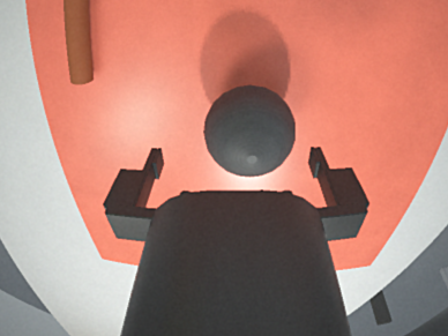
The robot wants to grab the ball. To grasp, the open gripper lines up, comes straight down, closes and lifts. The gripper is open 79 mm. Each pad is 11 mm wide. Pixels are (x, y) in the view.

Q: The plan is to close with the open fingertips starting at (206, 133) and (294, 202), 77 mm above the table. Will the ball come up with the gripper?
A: No
